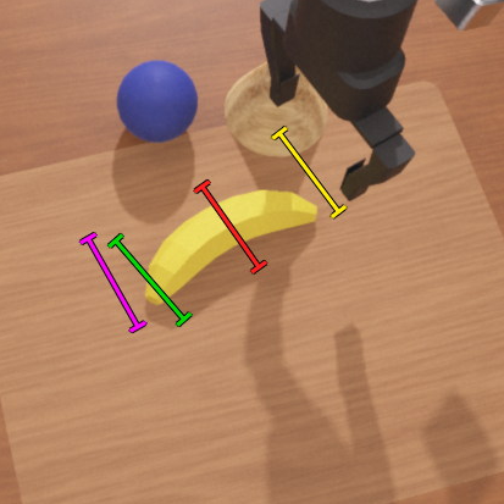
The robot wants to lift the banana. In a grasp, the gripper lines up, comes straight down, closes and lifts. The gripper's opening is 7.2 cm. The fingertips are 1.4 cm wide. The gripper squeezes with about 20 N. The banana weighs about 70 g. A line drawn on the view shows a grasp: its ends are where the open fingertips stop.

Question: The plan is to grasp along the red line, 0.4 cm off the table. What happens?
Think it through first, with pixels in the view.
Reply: Open fingertips: (202, 186) and (258, 267)
Way in: clear.
The fingers overlap it by 2.5 cm from their tips.
Width at the pads: 3.4 cm
Once gripped, the pads press on it head-on.
Weight: about 70 g
Center of mass: (224, 232), 1.0 cm horizontally from the middle of where it's gripped
The pads can hold that.
Answer: It's held firmly, and lifts cleanly.
